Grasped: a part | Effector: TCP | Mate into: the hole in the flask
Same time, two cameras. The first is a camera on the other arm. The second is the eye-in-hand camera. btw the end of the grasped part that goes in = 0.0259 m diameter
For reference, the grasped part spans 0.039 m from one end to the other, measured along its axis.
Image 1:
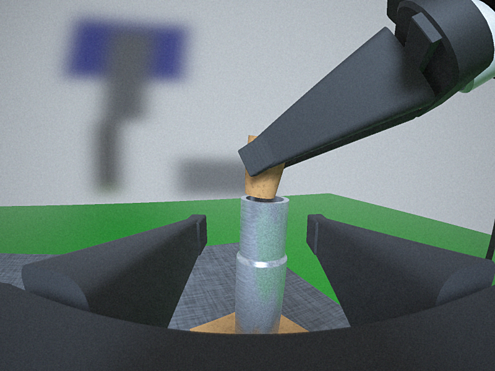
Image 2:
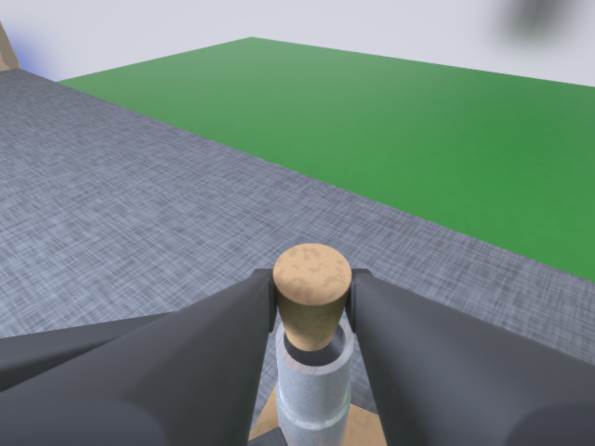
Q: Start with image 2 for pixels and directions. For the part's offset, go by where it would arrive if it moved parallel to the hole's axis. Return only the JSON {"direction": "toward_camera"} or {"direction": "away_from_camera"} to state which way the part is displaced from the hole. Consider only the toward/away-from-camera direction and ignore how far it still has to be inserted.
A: {"direction": "away_from_camera"}
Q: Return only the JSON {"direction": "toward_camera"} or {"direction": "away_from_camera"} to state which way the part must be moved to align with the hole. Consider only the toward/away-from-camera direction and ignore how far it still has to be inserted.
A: {"direction": "toward_camera"}
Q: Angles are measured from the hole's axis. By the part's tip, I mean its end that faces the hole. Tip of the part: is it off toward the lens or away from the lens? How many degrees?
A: Away from the lens, 7°
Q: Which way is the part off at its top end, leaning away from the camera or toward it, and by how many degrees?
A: Toward the camera, 7°
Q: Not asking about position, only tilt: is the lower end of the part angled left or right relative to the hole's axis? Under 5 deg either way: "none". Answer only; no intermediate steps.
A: none
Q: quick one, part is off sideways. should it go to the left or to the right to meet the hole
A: to the right
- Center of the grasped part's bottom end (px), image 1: (259, 194)
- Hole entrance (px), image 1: (265, 198)
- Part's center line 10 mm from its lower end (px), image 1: (262, 180)
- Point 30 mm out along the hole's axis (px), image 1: (267, 154)
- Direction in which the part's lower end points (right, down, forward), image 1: [-0.15, 0.97, 0.18]
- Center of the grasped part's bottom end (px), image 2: (309, 328)
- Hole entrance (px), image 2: (314, 338)
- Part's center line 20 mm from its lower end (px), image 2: (310, 301)
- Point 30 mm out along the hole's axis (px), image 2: (315, 289)
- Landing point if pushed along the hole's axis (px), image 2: (309, 331)
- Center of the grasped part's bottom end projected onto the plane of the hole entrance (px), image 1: (259, 198)
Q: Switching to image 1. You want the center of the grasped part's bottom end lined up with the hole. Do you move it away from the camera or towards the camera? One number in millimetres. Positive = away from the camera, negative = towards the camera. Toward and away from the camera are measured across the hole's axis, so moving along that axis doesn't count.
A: +0.6
